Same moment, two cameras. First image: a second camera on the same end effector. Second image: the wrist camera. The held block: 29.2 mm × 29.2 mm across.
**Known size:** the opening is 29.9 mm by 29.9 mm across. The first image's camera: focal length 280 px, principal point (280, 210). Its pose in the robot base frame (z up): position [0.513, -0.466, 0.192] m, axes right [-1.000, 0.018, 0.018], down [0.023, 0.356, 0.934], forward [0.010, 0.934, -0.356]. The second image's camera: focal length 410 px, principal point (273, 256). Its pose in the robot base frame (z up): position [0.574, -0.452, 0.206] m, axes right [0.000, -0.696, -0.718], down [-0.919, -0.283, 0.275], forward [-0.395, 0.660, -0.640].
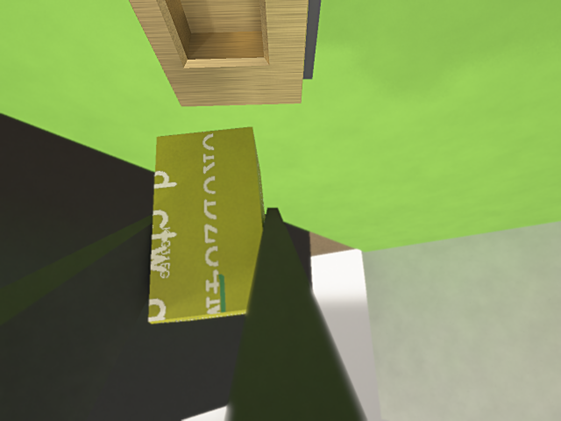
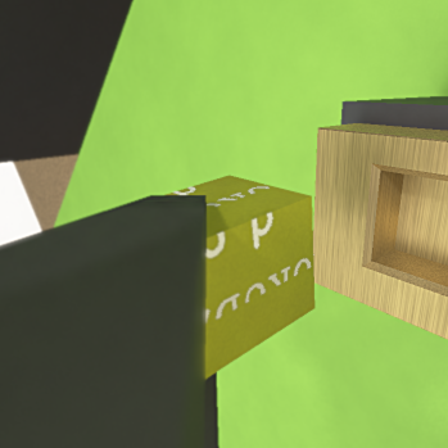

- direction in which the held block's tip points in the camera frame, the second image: [0.73, -0.36, 0.59]
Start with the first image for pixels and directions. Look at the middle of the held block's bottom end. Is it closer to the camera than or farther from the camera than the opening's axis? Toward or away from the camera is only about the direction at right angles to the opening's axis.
farther
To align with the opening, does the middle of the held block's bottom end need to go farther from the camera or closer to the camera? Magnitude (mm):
closer, 19.4 mm
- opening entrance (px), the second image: (416, 230)
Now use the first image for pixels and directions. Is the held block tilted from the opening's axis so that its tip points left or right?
left
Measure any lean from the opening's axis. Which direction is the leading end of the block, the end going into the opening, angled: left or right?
left
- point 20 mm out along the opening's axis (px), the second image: (377, 248)
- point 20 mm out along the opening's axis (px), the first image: (212, 69)
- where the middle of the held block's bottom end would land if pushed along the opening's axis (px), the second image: (360, 208)
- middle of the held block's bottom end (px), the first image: (215, 155)
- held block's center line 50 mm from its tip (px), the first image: (221, 303)
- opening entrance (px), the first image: (216, 24)
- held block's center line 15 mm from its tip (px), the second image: (225, 260)
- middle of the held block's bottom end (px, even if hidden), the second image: (272, 239)
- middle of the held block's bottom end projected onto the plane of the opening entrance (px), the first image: (222, 72)
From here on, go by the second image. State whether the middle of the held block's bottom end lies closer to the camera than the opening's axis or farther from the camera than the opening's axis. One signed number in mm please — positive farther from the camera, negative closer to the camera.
+15.3
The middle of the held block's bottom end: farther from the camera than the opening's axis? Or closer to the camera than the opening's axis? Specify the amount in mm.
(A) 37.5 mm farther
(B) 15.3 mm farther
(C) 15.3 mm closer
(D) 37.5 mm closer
B
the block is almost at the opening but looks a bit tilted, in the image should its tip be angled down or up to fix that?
its tip should be angled down.
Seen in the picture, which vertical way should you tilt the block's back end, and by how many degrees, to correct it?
Up, 4.2°
